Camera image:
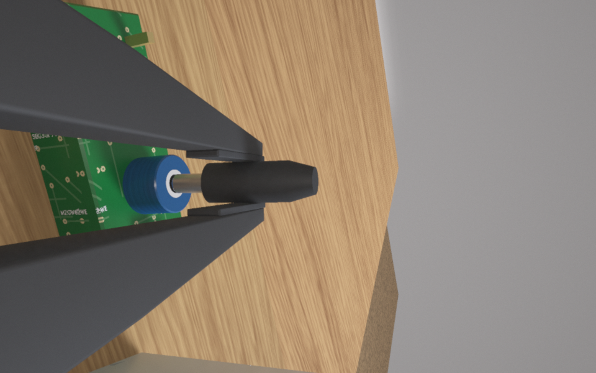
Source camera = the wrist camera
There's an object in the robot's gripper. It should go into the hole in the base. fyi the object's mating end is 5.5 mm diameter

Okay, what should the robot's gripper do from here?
Swing the object's tail end 2° toward the top of the picture and 6° to the near side, pivoting on its leading end. Move the object 6 mm to the far side. Then push it straight in.
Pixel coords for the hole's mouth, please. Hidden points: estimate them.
(175, 183)
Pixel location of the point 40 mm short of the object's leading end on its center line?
(311, 180)
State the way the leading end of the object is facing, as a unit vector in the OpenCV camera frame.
[-0.96, 0.02, 0.26]
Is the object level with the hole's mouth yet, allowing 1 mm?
no
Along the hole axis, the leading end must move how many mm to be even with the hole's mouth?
5 mm
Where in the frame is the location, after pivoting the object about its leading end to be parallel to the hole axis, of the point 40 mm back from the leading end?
(305, 174)
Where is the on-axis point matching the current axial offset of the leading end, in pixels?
(188, 182)
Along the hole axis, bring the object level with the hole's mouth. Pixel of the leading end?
(161, 184)
